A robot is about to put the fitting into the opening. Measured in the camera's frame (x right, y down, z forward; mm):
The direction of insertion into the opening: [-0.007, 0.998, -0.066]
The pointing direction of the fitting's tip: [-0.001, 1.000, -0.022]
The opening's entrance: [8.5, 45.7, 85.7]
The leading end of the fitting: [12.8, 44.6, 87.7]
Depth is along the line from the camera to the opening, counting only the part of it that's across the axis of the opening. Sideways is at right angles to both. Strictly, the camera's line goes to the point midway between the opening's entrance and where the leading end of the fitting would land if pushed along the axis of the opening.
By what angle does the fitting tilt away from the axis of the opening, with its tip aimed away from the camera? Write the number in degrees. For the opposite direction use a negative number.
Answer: +3
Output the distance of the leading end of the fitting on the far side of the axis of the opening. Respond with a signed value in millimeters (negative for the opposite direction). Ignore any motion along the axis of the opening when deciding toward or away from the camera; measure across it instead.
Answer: +2
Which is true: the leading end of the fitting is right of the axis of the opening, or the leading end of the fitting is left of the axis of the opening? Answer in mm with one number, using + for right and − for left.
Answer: +4
